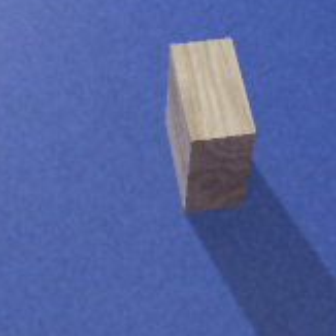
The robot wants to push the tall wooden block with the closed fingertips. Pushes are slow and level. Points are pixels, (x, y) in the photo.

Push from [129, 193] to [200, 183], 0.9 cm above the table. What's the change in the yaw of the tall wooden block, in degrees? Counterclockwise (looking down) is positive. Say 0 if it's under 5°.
28
